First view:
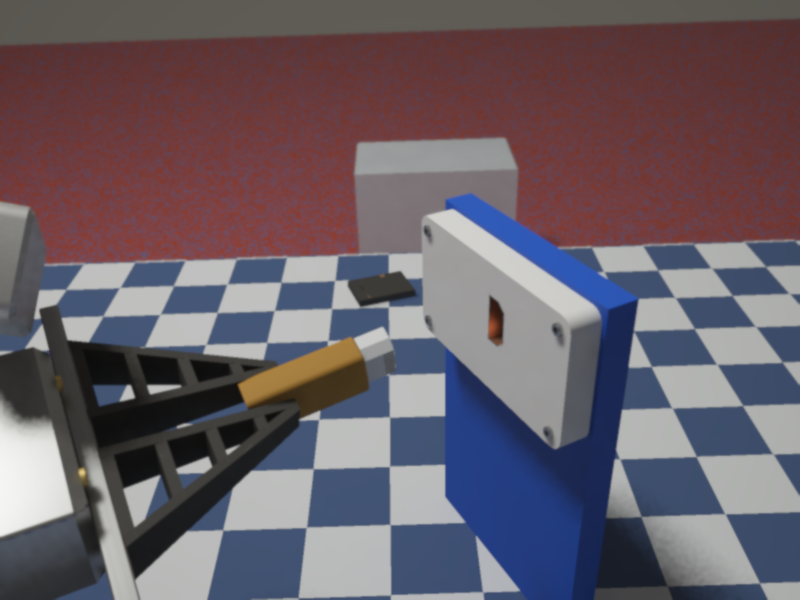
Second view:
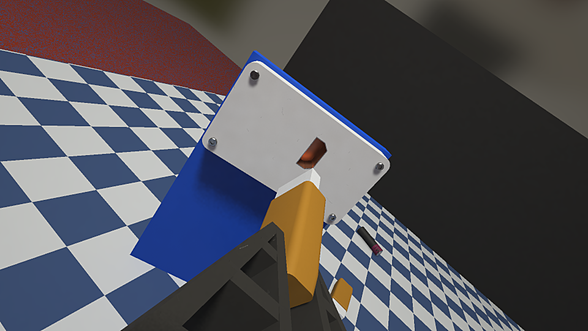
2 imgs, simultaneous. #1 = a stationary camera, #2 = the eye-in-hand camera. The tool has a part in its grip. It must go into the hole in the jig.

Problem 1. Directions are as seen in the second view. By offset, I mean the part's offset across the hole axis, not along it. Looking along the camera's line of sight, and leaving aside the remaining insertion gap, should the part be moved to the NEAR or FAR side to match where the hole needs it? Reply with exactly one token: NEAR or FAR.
FAR

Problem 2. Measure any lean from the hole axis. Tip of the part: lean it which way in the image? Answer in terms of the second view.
Left

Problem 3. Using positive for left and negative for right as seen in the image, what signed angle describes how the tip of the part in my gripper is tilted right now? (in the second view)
-10°

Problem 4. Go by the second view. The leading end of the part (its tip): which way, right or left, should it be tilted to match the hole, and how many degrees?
Left, 10°

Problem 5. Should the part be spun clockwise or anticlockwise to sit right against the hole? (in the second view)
anticlockwise

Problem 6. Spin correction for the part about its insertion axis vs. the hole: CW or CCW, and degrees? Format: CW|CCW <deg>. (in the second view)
CCW 16

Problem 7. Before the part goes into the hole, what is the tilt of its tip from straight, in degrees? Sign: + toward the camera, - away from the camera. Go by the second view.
+4°

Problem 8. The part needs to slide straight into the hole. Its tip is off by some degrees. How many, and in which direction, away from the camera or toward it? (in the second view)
4 degrees, toward the camera.

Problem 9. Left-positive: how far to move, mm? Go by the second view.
-7 mm
